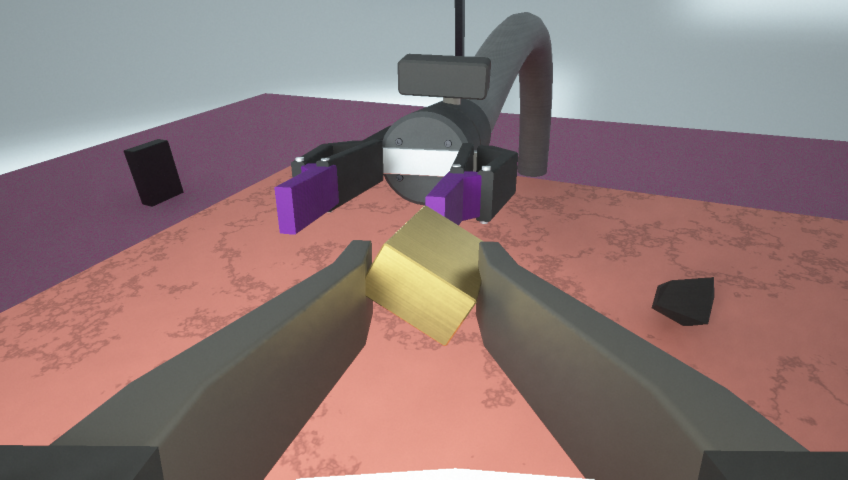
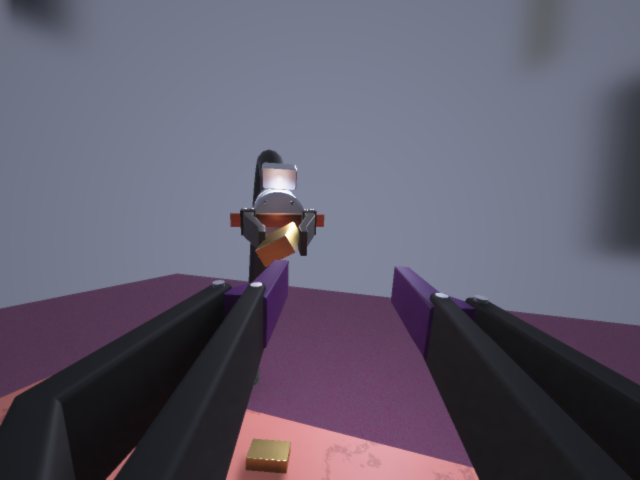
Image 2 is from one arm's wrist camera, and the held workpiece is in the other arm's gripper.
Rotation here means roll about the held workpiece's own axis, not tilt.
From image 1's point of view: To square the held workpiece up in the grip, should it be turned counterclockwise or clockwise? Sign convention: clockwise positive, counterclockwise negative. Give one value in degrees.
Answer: -29
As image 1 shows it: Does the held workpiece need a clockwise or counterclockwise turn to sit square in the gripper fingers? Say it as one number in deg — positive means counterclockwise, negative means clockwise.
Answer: +29
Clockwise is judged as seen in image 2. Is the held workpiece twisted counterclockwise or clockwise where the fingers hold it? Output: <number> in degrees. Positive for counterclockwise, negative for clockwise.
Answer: +29
